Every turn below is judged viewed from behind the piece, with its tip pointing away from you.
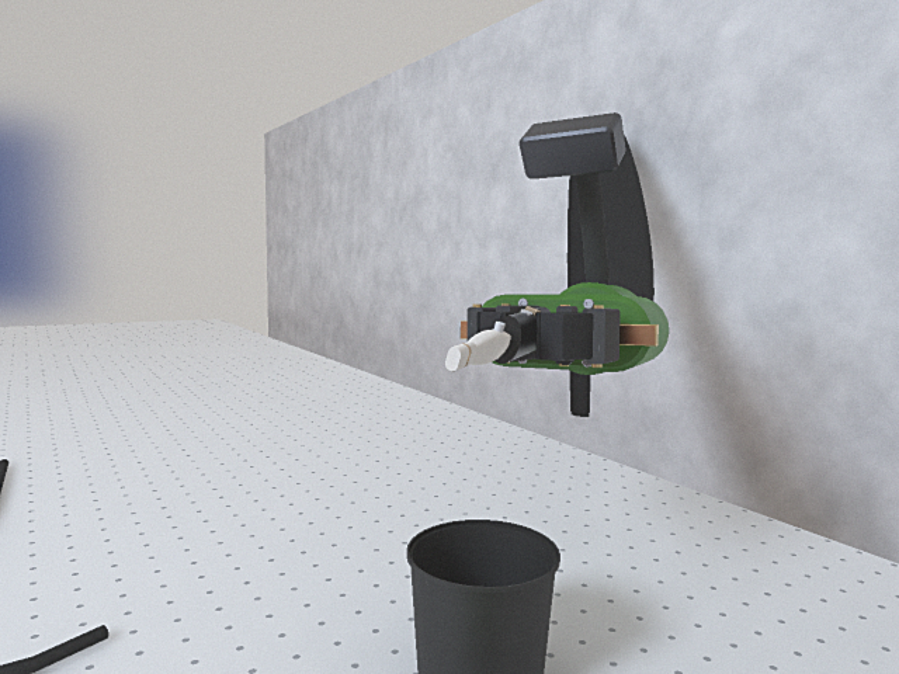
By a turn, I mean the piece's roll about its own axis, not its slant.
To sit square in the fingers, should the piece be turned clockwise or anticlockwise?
Clockwise

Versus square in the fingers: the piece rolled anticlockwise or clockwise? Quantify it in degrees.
Anticlockwise, 19 deg
